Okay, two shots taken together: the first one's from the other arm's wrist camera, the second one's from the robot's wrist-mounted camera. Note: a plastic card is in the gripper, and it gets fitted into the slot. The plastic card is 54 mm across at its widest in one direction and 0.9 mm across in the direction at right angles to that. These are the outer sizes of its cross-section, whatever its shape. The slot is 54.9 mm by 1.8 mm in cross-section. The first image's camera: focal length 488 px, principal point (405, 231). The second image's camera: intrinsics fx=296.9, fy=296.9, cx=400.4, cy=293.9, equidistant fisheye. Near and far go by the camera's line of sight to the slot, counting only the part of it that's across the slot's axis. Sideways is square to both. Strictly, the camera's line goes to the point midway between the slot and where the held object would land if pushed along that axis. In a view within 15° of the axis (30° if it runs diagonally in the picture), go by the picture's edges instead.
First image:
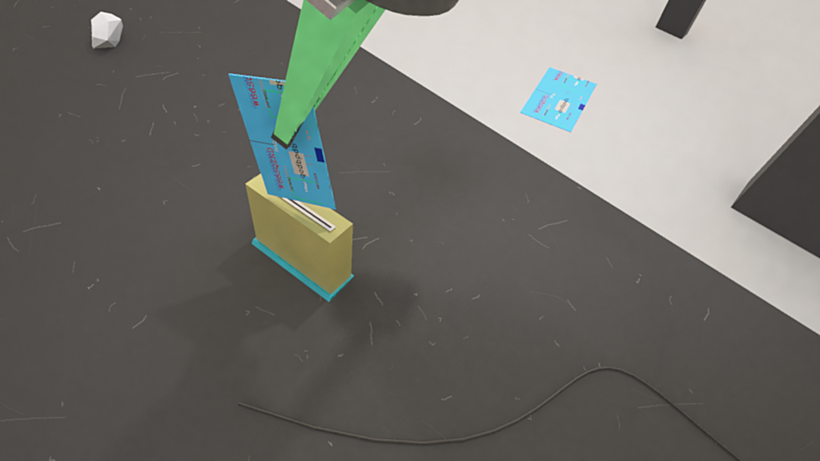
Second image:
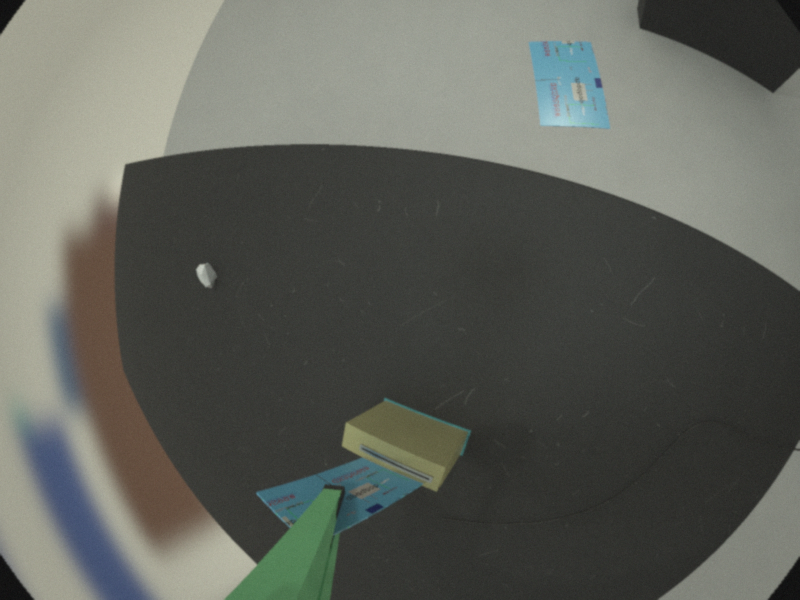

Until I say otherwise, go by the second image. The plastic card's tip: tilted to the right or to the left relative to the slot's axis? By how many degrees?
Right, 13°
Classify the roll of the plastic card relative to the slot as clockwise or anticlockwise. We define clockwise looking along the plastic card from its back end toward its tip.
Anticlockwise
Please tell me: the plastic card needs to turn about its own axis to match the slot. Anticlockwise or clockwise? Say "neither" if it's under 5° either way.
Clockwise
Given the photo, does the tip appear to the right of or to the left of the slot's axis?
Right
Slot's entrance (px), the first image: (301, 207)
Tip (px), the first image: (300, 201)
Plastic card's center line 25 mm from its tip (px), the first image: (292, 170)
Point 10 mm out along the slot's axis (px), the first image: (300, 196)
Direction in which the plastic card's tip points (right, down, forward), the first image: [0.08, 0.75, 0.65]
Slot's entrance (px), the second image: (394, 463)
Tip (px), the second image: (390, 470)
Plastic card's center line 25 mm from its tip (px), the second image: (364, 483)
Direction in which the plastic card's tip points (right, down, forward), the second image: [0.63, 0.09, 0.77]
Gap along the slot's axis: 7.3 mm
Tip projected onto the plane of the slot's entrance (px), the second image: (395, 465)
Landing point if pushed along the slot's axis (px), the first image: (301, 208)
